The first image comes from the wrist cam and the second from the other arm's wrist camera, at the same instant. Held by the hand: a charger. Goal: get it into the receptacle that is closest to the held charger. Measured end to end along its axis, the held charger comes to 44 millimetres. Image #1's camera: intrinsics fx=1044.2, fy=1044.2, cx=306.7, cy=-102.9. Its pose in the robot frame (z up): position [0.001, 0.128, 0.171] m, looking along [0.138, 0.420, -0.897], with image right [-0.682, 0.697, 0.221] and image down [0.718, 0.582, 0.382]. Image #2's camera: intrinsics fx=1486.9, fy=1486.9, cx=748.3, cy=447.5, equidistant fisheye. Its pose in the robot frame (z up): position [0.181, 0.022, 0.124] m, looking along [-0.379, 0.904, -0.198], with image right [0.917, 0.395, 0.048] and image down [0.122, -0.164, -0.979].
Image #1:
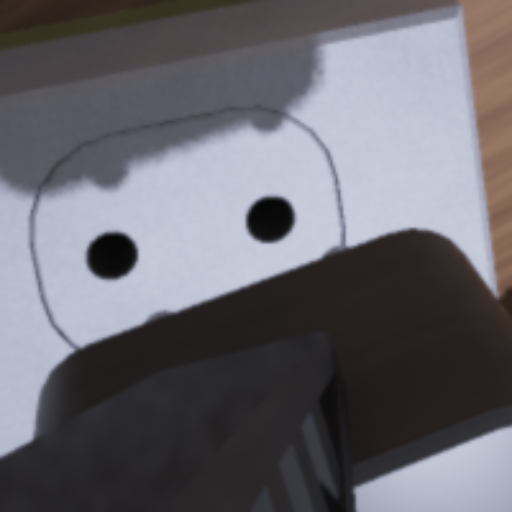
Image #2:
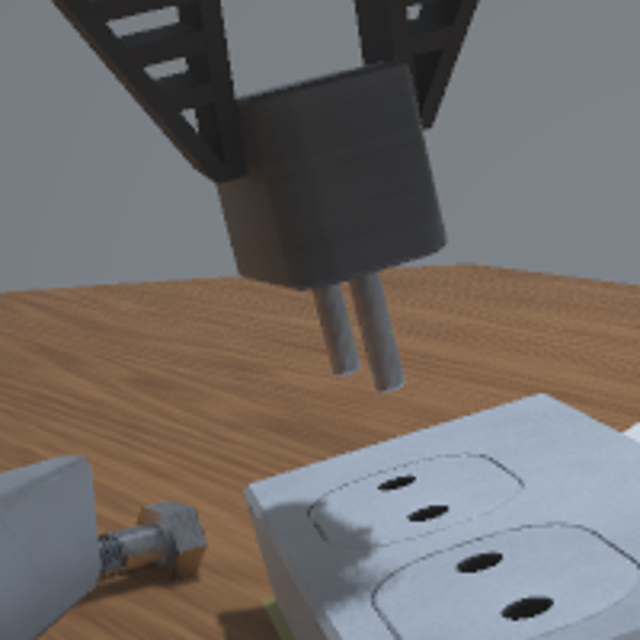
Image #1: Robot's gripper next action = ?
Turn the charger 8° clockwise, as seen from its rear end. Move the charger 5 mm left and 1 mm to the far side. Then guide it straight in.
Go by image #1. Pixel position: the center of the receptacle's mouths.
[192, 237]
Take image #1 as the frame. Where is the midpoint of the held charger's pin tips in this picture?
[252, 294]
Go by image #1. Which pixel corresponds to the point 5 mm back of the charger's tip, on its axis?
[258, 320]
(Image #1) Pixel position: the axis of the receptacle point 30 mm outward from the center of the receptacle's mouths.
[220, 388]
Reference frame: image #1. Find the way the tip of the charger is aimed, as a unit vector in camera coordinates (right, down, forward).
[-0.18, -0.14, 0.97]
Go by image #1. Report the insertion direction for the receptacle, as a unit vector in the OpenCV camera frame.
[-0.19, -0.14, 0.97]
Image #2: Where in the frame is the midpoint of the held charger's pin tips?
[368, 380]
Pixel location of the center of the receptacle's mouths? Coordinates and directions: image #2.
[412, 497]
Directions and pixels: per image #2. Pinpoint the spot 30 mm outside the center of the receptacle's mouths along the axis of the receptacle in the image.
[361, 299]
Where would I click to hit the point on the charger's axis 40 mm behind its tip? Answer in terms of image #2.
[302, 110]
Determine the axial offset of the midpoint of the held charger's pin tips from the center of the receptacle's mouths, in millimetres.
17 mm
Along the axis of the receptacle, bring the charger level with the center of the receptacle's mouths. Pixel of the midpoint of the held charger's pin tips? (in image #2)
[397, 492]
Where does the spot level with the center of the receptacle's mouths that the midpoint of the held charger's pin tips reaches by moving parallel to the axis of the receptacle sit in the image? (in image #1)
[231, 220]
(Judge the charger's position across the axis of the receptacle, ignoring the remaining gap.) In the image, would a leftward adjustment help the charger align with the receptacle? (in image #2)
No
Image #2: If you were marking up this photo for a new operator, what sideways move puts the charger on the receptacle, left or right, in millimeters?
Right, 2 mm
